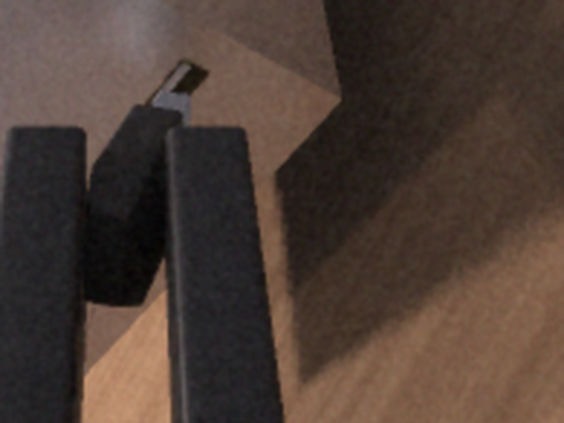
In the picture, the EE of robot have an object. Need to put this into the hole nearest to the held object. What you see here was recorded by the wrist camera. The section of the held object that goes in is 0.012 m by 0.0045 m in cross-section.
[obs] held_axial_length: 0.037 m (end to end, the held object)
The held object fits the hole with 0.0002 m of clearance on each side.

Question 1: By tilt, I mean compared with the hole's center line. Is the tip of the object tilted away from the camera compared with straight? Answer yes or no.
yes
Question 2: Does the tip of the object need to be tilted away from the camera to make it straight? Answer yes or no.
no
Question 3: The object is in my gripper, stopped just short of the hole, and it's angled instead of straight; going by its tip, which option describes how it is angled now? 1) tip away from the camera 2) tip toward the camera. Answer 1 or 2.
1
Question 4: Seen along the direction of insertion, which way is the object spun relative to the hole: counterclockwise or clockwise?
It's spun counterclockwise.
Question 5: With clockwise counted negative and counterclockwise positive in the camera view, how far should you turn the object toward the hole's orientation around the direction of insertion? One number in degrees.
-32.1°
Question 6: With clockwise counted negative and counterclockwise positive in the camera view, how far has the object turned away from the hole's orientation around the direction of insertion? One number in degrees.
+32.1°
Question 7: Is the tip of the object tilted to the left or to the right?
The tip is tilted to the right.
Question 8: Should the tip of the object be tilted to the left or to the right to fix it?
The tip should be tilted to the left.
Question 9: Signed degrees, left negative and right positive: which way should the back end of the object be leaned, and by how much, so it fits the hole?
+12.0°
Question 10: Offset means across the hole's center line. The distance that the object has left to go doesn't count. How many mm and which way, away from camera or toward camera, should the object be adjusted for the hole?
1.4 mm away from the camera.
